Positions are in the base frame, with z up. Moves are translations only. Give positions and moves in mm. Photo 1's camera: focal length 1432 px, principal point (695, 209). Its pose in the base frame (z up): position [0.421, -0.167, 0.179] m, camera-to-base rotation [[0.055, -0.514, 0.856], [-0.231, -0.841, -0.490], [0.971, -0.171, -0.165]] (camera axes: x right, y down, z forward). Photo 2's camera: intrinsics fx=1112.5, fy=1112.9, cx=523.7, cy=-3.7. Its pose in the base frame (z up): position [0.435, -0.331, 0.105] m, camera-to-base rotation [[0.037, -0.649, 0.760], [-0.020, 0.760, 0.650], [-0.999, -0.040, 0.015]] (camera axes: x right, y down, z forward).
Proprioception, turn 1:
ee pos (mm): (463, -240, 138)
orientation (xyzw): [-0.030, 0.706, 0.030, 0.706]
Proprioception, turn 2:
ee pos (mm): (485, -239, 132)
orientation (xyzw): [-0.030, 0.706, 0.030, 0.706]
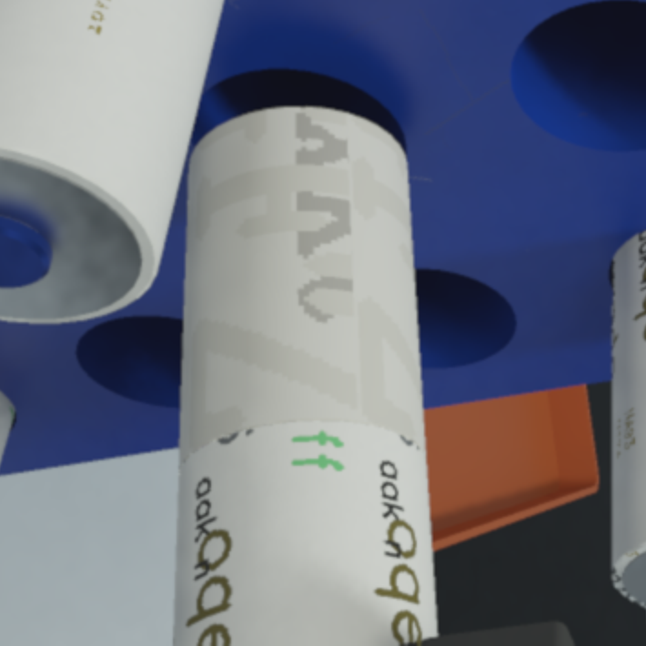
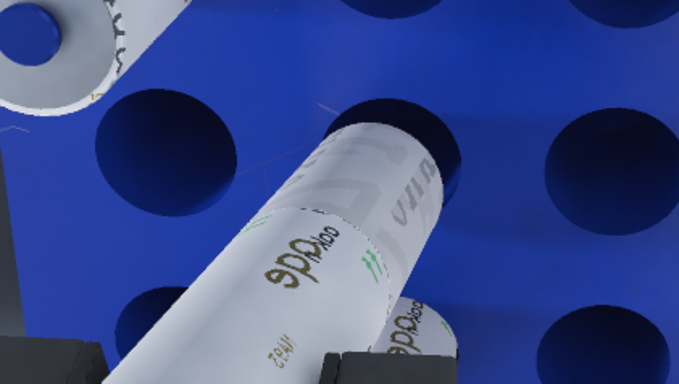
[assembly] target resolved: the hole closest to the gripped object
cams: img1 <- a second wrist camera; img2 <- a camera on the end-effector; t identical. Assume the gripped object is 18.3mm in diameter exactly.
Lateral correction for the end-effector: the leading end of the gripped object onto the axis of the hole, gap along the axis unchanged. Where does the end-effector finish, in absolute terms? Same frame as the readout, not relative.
(486, -240, 131)

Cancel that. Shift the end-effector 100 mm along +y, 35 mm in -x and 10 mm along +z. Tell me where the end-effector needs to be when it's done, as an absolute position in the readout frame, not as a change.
(450, -139, 142)

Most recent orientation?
[-0.030, 0.706, 0.030, 0.706]

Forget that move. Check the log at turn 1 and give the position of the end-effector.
(463, -240, 138)
